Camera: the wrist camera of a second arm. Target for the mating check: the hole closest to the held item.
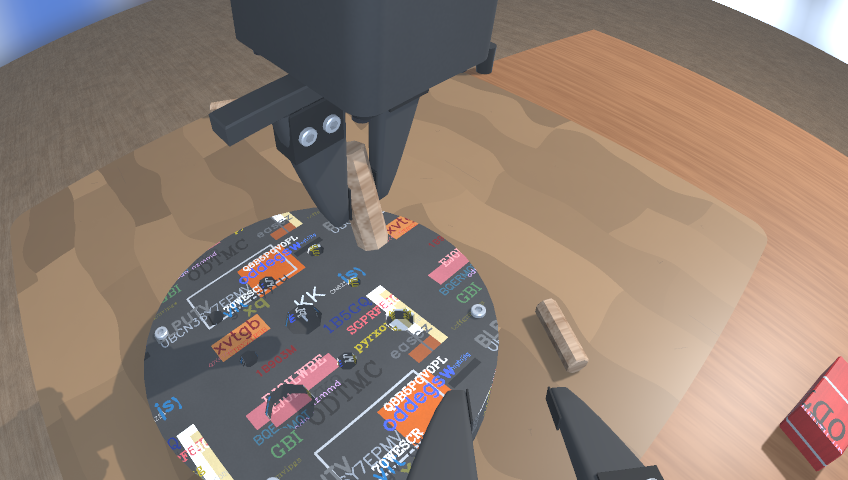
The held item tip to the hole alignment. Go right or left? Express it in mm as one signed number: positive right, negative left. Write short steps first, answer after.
Tip at (373, 241), hole at (399, 318)
Gap along the axis ≈ 45.8 mm
Pushed straight in, it lands at (381, 315)
Its miss has a component of 17.3 px left
Scale that way ≈ 2.26 px/mm
Offset = 17.3 / 2.26 = 7.7 mm
Final answer: 7.7

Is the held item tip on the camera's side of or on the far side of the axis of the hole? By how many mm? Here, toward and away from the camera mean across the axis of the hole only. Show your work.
Tip at (373, 241), hole at (399, 318)
Gap along the axis ≈ 45.8 mm
Pushed straight in, it lands at (381, 315)
Its miss has a component of 4.9 px away from the camera
Scale that way ≈ 1.8 px/mm
Offset = 4.9 / 1.8 = 2.7 mm
Final answer: Far side, 2.7 mm

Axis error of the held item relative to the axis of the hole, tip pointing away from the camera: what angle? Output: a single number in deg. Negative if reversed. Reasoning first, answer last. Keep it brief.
Tip at (373, 241)
30 mm back along its center line: (354, 173)
If it were straight, that would be at (366, 177)
The difference has a component of 6.1 px away from the camera
At about 1.75 px/mm, that's 6.1 / 1.75 = 3.5 mm
Its top leans asin(3.5 / 30) = 7° that way, so its tip points towards the camera
Final answer: -7

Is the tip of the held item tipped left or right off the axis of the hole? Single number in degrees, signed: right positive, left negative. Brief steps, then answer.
Tip at (373, 241)
30 mm back along its center line: (354, 173)
If it were straight, that would be at (366, 177)
The difference has a component of 12.6 px left
At about 2.97 px/mm, that's 12.6 / 2.97 = 4.2 mm
Its top leans asin(4.2 / 30) = 8° that way, so its tip points right
Final answer: 8

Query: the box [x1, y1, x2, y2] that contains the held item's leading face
[360, 233, 386, 250]

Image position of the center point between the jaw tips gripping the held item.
(359, 208)

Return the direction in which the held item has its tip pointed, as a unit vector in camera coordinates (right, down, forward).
[0.16, 0.77, 0.61]

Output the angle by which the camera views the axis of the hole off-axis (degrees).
37 degrees

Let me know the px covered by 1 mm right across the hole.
2.3
